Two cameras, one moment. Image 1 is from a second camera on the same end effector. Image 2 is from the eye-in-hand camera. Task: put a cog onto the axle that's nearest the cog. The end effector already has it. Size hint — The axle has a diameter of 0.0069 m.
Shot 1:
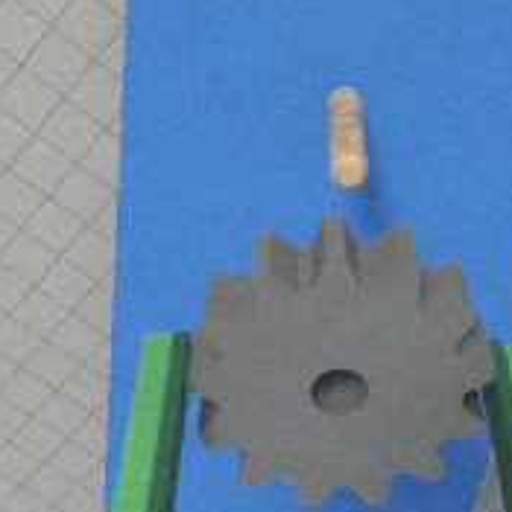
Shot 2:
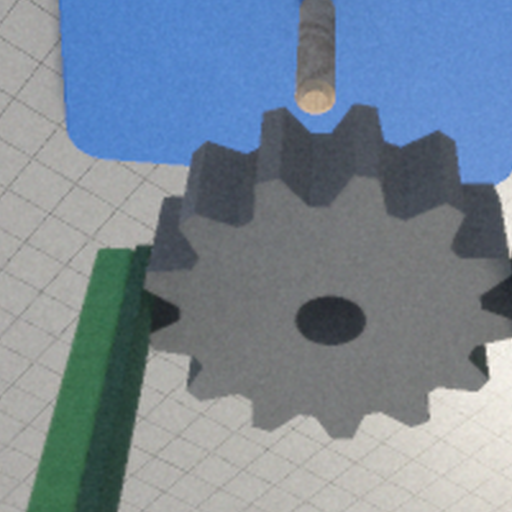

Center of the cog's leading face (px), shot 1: (336, 342)
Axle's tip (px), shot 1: (349, 175)
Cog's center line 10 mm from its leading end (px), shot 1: (338, 378)
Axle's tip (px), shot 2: (315, 101)
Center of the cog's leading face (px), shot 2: (332, 244)
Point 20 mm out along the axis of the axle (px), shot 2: (313, 172)
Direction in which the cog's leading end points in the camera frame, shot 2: [0.01, -0.61, 0.79]
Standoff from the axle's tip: 44 mm
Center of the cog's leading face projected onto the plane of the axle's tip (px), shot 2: (332, 68)
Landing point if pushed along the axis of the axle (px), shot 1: (332, 205)
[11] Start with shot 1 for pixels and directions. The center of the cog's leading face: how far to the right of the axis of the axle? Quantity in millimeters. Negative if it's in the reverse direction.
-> -3
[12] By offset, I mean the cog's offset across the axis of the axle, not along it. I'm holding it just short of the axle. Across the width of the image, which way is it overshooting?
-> To the left.
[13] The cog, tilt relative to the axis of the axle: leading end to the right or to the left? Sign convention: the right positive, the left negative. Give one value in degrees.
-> -1
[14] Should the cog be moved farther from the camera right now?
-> No
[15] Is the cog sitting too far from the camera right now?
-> Yes
